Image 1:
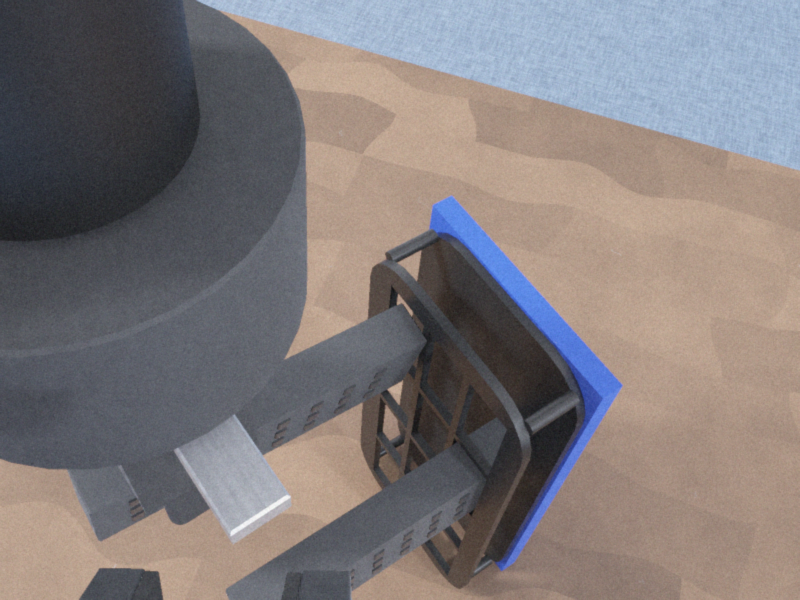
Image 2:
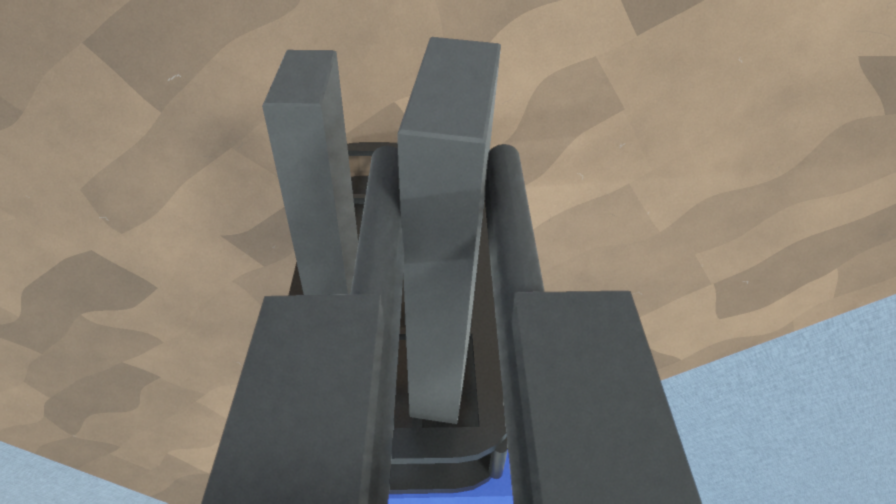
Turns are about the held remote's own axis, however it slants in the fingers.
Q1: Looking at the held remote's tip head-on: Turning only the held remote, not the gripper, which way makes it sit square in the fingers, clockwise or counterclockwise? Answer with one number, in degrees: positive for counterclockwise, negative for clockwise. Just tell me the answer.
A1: -9
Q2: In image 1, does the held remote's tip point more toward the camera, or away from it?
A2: away
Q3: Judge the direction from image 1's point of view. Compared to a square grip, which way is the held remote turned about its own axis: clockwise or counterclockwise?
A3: clockwise
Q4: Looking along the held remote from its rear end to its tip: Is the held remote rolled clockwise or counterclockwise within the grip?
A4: clockwise
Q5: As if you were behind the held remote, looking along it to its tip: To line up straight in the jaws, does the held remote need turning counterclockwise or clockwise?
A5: counterclockwise
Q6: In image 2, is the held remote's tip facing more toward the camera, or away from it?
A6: away
